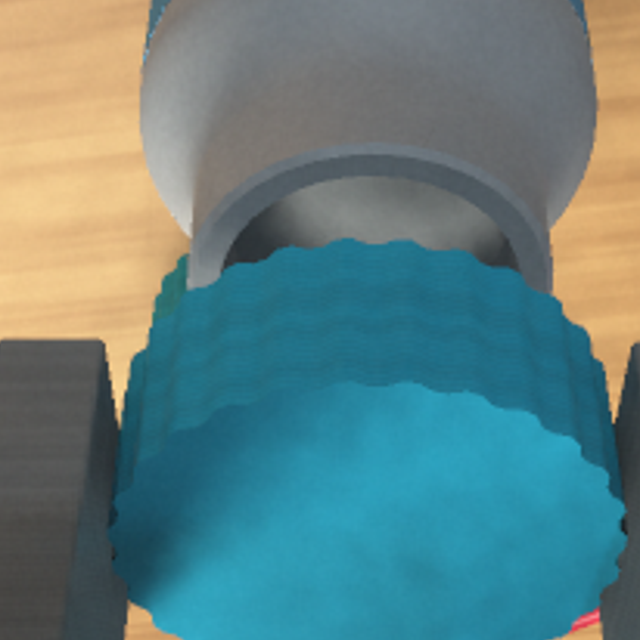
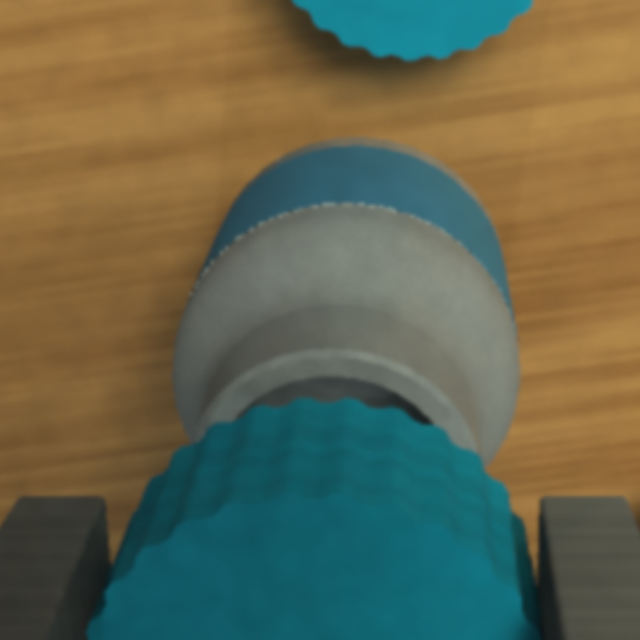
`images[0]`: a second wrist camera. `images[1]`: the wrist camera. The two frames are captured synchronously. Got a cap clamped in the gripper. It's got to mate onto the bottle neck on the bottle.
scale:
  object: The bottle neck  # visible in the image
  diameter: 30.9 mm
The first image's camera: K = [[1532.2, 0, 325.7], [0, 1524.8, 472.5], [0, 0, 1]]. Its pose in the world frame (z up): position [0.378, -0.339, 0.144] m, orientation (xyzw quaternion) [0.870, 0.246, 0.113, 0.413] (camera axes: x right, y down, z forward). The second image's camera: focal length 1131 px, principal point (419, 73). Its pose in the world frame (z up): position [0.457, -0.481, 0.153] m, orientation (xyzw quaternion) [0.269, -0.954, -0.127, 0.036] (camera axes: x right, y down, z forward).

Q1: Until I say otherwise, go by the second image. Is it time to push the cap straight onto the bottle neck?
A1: Not yet. Shift the cap 1 mm left. Then push it straight on.
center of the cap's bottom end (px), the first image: (365, 417)
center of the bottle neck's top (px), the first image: (369, 293)
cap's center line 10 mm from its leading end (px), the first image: (366, 518)
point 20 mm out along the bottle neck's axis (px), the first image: (372, 476)
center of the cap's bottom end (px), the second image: (327, 579)
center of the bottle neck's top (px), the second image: (333, 485)
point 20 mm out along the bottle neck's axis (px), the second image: (316, 626)
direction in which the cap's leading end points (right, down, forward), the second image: [0.00, -0.26, 0.97]
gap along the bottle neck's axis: 14 mm
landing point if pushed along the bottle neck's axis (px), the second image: (338, 485)
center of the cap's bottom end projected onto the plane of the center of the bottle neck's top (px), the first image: (363, 293)
